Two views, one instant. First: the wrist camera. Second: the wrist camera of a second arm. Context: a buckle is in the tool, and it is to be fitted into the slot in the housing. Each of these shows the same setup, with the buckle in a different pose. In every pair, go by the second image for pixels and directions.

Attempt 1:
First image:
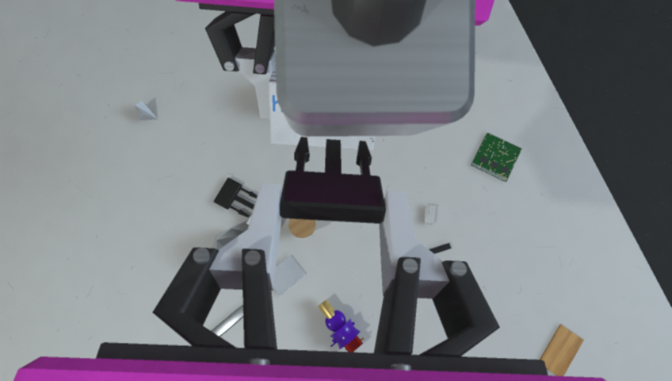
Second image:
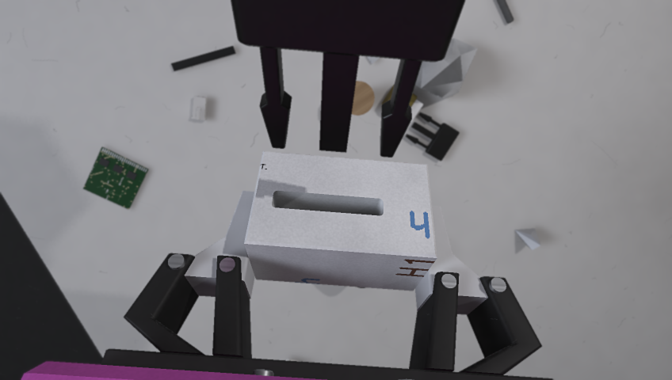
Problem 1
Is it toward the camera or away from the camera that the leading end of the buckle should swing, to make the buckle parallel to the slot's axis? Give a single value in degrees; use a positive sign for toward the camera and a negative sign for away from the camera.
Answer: 0

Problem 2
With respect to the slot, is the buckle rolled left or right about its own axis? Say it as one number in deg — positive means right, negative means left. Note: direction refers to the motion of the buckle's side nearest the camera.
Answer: 0

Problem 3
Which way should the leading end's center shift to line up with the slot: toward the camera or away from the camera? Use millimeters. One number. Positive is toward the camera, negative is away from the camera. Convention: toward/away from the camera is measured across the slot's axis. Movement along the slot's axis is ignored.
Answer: 0.0

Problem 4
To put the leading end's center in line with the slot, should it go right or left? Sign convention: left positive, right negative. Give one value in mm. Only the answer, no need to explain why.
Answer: 0.0

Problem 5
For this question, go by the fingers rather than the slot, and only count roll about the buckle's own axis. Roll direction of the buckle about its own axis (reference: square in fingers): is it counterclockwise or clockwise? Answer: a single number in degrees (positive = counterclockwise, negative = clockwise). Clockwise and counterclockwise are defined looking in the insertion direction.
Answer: 0

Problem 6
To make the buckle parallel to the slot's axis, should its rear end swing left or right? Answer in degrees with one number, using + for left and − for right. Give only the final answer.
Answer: 0

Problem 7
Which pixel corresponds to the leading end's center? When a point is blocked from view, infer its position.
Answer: (333, 144)

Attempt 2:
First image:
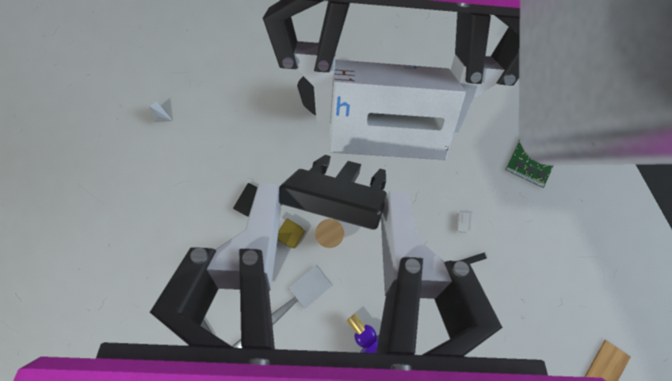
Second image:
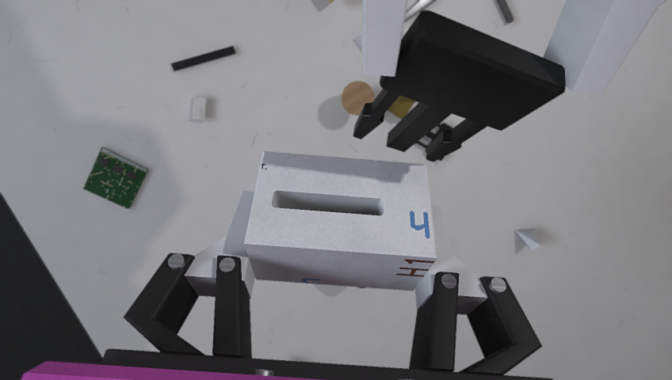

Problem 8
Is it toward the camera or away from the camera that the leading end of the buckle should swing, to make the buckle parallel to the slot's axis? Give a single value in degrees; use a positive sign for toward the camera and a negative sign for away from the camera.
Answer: 13

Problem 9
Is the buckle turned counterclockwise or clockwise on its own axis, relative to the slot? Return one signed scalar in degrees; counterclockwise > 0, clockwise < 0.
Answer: -5

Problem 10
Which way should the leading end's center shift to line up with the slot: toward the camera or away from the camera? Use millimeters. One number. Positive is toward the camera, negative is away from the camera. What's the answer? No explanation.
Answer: 25.4

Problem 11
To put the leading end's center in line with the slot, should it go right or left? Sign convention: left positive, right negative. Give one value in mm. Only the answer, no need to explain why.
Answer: 17.2

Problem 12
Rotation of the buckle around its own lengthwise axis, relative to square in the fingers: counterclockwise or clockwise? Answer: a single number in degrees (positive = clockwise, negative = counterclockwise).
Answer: 6

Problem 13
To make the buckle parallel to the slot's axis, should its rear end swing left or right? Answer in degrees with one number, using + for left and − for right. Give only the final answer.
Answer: 17

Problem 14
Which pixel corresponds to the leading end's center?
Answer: (395, 143)
